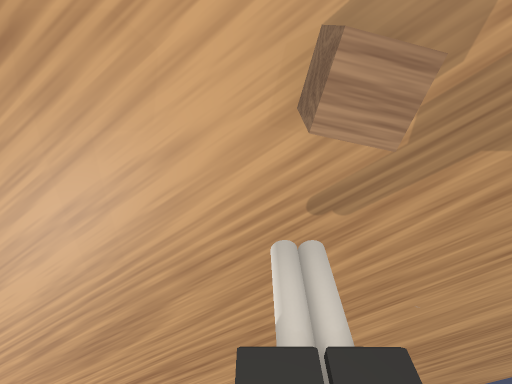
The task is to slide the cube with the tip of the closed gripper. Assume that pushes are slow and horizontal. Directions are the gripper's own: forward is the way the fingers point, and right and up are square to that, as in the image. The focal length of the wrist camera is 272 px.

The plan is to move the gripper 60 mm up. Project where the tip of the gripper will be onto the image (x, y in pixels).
(314, 97)

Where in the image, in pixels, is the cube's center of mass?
(357, 86)

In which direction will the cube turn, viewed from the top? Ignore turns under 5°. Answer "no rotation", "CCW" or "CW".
CW

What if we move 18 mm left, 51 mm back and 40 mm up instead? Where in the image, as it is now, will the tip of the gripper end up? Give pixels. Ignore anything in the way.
(251, 285)

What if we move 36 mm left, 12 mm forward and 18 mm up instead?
(211, 195)
